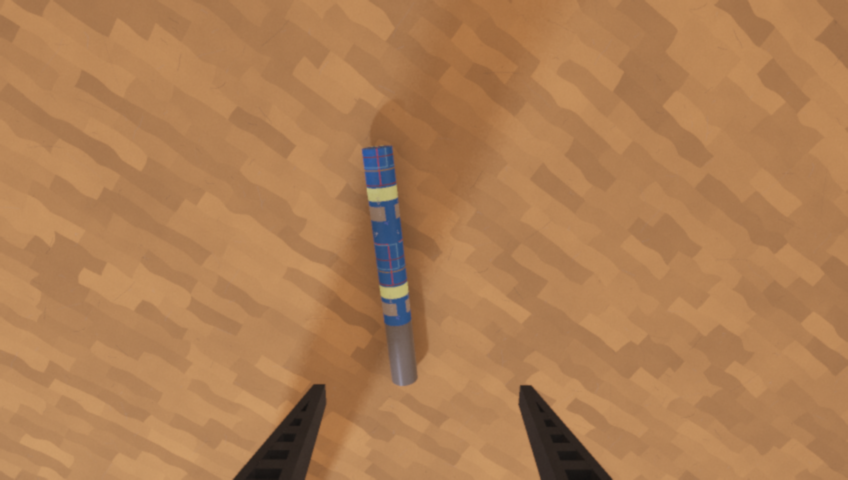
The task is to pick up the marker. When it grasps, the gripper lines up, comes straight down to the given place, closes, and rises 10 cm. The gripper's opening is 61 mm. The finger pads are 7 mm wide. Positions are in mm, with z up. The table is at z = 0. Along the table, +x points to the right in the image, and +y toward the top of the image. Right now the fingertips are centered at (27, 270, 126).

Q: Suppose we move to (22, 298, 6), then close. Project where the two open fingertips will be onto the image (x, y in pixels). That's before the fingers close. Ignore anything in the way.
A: (357, 214) and (467, 216)

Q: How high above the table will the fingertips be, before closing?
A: 6 mm

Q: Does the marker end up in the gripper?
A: Yes

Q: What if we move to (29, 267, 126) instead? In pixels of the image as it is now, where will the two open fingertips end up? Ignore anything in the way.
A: (334, 402) and (526, 403)

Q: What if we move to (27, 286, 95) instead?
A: (339, 302) and (504, 304)

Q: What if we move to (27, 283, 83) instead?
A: (345, 296) and (498, 298)

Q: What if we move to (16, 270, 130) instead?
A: (288, 403) and (487, 404)

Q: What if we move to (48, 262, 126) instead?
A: (393, 414) and (583, 415)

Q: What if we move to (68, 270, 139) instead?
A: (460, 421) and (671, 422)

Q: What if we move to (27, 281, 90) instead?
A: (342, 309) and (501, 310)
